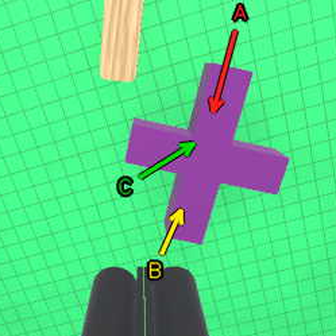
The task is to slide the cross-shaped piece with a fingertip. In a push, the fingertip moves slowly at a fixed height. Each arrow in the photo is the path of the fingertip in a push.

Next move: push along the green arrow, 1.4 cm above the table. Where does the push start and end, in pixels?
From (140, 176) to (192, 144)

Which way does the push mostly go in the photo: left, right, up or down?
right

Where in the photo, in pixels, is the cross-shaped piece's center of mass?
(203, 155)

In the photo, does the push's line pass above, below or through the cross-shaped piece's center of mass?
Above it

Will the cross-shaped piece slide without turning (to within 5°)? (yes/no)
no
